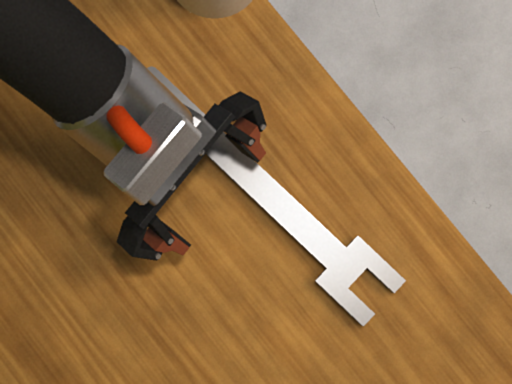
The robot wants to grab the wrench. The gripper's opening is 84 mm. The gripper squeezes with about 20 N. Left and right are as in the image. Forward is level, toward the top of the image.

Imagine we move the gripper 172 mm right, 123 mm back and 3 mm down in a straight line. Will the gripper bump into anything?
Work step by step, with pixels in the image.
Path of the gripper's tip: (216, 198) to (432, 351)
Height above the table: 44 mm to 40 mm
Nothing is in the way.
Answer: No
